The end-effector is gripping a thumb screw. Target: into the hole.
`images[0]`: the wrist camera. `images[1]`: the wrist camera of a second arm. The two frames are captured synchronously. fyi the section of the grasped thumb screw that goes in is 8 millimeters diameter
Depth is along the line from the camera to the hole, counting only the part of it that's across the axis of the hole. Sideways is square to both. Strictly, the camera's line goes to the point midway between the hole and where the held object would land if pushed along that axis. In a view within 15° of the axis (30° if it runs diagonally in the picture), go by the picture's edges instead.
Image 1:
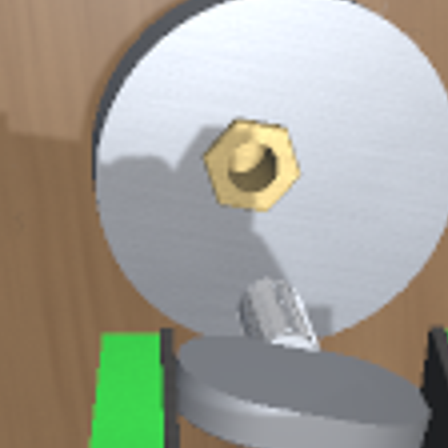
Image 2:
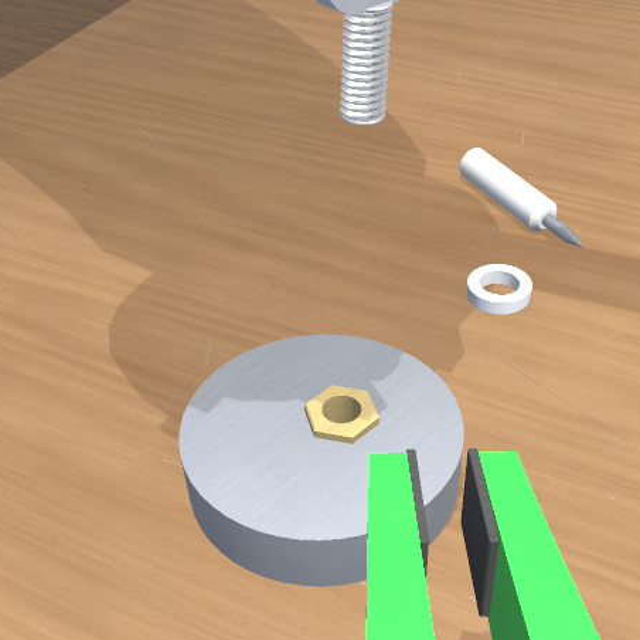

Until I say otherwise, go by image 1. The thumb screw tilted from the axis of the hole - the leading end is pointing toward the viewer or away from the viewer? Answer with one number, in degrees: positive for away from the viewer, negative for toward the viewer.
2.9
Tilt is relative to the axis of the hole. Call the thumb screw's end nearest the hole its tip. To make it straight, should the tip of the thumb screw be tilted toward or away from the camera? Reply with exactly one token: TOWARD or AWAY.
TOWARD
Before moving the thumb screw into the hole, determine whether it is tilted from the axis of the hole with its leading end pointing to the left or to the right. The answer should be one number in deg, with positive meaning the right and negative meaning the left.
2.7
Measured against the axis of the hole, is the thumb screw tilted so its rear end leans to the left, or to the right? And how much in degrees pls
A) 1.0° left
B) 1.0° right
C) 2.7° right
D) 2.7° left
D
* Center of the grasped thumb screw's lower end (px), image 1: (268, 307)
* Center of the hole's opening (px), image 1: (253, 167)
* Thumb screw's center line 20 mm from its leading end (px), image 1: (289, 369)
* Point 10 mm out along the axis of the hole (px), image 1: (263, 184)
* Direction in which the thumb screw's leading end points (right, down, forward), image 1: [0.01, -0.33, 0.94]
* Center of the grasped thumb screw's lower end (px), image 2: (362, 116)
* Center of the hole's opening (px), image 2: (341, 409)
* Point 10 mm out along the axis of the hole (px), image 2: (340, 375)
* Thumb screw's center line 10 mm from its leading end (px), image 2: (365, 58)
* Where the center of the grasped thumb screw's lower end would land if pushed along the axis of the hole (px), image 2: (362, 386)
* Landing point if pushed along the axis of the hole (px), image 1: (201, 169)
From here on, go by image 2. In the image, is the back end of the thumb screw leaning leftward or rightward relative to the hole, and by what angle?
Rightward, 3.1°
